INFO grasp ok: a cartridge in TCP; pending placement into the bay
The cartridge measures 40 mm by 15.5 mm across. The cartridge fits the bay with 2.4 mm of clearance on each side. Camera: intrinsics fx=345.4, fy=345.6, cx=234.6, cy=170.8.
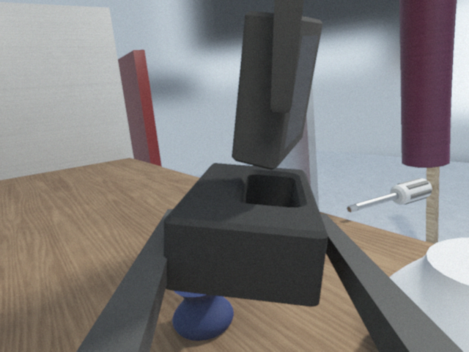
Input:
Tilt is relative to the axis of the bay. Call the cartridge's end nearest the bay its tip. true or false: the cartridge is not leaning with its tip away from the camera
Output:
false

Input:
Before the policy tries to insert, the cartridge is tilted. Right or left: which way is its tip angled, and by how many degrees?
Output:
Left, 3 degrees

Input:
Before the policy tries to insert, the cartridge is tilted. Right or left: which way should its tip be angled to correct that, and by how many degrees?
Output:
Right, 3 degrees

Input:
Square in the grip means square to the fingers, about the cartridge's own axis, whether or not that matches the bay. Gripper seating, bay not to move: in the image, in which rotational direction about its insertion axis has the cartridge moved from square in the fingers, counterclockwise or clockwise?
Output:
Clockwise

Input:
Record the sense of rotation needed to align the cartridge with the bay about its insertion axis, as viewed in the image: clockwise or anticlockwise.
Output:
anticlockwise

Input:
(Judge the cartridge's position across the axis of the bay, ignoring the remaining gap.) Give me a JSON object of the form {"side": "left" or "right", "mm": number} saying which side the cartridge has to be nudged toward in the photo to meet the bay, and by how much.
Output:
{"side": "right", "mm": 1.3}
